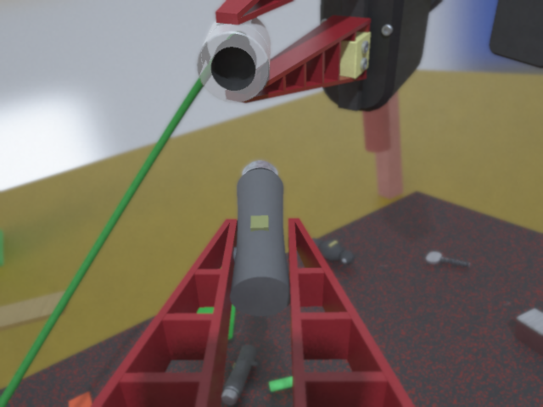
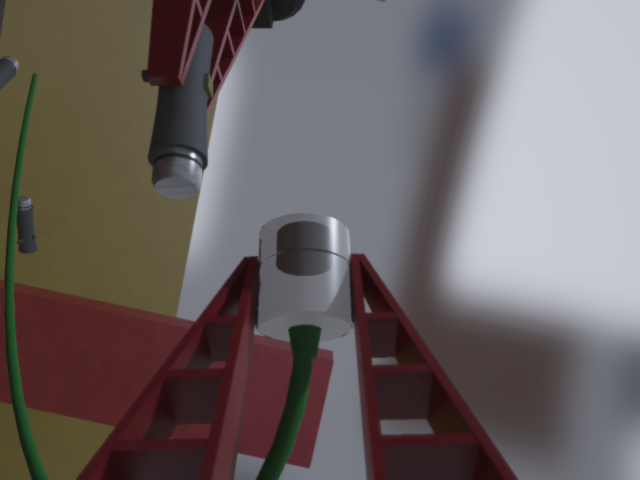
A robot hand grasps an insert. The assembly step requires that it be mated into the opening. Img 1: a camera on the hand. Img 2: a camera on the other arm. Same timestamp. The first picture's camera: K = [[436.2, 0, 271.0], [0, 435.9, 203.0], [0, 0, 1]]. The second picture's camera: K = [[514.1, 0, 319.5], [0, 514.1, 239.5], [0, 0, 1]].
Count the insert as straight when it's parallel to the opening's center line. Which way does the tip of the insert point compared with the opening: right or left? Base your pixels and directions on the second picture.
Right
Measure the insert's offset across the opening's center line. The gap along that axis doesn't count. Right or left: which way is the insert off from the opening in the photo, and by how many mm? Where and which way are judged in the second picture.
Left, 31.5 mm
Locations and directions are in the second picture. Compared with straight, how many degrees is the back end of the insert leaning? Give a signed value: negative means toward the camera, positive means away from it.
-2°
